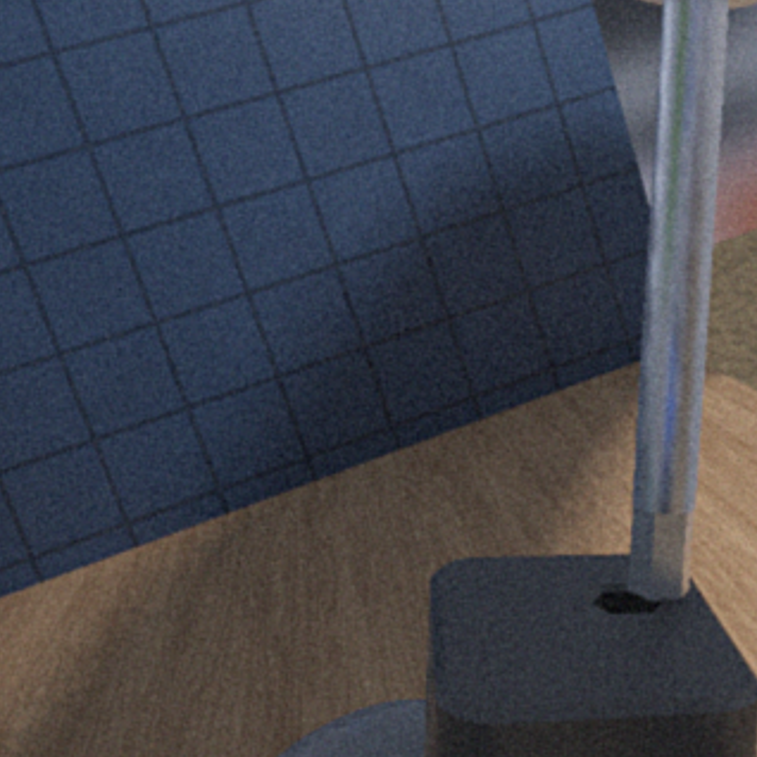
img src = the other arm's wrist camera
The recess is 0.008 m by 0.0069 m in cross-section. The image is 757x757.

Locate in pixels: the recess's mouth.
(625,597)
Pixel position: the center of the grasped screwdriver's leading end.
(658,593)
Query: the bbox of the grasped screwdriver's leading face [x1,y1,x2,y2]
[632, 584, 683, 601]
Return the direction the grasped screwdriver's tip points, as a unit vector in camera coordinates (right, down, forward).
[-0.06, 1.00, 0.03]
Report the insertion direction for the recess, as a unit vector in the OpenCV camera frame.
[-0.05, 0.99, 0.10]
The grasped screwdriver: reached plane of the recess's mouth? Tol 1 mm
Yes
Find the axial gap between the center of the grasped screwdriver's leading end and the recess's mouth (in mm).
0 mm
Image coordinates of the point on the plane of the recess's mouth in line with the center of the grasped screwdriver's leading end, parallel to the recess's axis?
(657,596)
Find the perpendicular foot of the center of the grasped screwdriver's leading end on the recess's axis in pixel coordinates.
(625,594)
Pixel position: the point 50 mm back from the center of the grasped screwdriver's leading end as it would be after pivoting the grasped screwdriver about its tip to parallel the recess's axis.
(682,146)
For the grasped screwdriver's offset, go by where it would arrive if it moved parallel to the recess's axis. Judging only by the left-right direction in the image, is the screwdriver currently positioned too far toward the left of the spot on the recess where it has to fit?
No
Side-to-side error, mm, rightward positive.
4 mm
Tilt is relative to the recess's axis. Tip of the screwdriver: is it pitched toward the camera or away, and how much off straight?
Toward, 3.6°
